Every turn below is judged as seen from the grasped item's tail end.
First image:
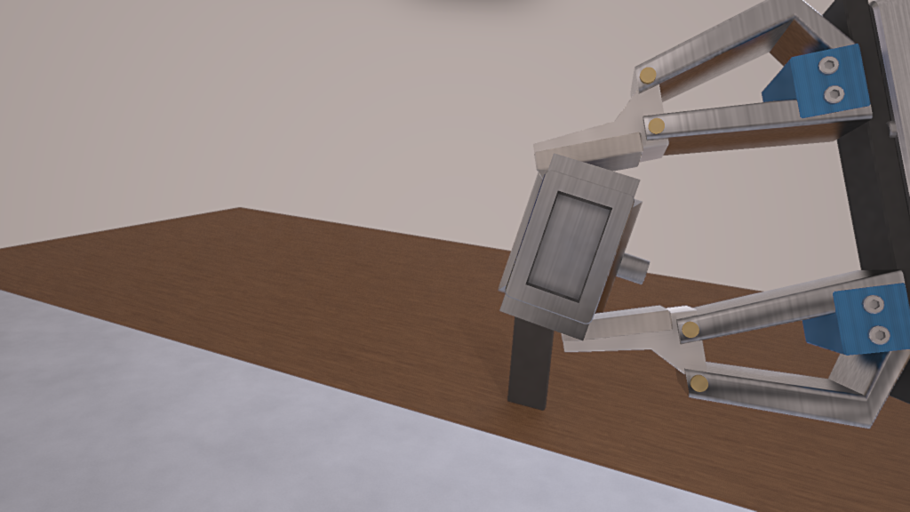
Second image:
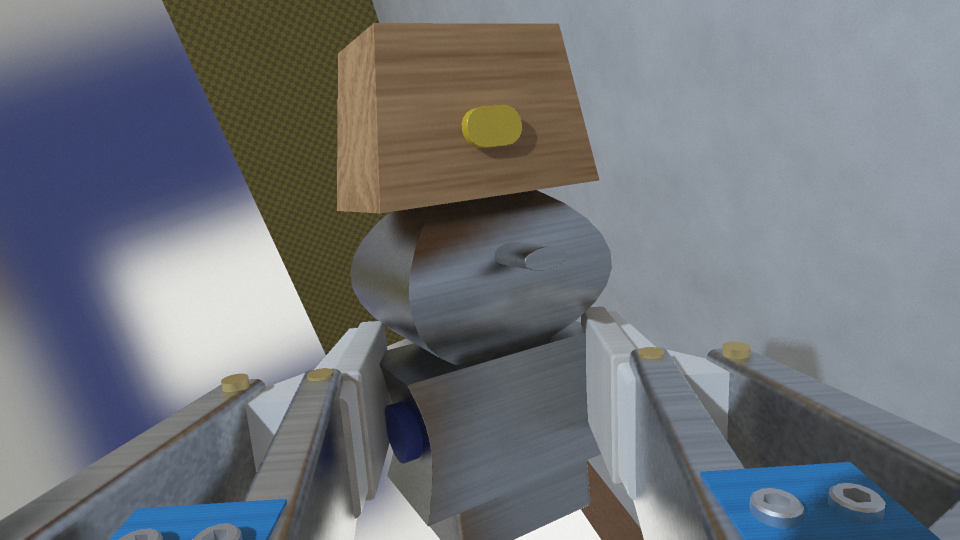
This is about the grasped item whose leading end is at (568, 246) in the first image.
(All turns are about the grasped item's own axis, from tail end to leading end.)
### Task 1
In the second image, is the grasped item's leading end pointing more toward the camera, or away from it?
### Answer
away
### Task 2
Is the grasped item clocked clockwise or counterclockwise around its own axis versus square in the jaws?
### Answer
counterclockwise
